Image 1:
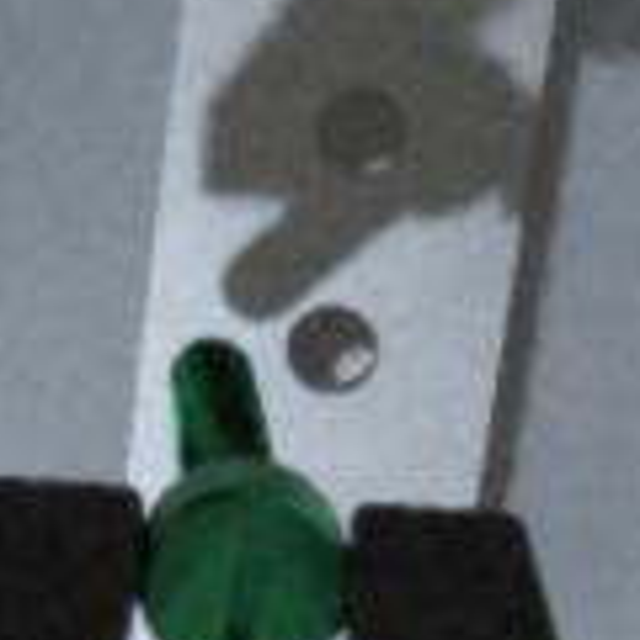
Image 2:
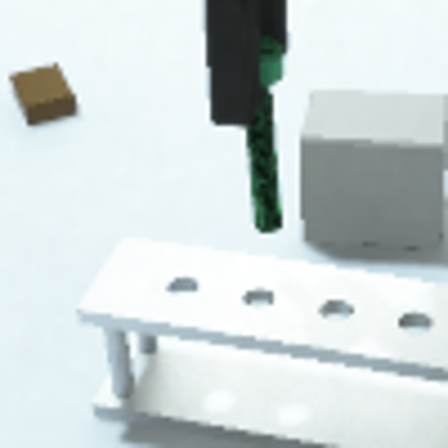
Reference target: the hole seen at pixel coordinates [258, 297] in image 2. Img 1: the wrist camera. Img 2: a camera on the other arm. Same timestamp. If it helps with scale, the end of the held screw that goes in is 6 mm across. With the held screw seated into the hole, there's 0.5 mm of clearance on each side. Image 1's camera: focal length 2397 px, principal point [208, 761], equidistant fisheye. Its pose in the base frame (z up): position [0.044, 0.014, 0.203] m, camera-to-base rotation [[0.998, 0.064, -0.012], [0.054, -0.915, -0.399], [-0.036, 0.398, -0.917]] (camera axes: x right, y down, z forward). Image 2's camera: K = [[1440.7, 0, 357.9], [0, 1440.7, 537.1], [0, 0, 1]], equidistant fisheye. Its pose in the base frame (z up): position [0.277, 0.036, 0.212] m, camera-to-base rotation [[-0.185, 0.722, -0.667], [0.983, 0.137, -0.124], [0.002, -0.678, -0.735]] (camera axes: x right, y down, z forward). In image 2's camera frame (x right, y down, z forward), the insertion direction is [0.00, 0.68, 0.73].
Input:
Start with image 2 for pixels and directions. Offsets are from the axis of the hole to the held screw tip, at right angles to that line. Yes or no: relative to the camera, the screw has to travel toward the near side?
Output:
Yes

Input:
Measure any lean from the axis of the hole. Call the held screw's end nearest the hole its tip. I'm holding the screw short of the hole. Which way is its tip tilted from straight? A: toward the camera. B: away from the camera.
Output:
B

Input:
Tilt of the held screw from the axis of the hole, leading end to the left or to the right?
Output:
Right

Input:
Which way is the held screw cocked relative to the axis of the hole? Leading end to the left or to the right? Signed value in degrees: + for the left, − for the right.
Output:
-2.1
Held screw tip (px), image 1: [211, 375]
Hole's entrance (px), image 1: [332, 350]
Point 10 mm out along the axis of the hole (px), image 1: [334, 383]
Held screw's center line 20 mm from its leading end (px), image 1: [225, 461]
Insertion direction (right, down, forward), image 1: [0.04, -0.40, 0.92]
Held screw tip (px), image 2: [268, 225]
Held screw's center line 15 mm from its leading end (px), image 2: [263, 167]
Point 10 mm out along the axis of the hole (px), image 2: [256, 258]
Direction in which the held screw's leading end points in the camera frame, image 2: [0.03, 0.62, 0.78]
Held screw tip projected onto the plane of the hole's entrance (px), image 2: [271, 273]
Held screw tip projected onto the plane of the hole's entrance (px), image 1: [217, 335]
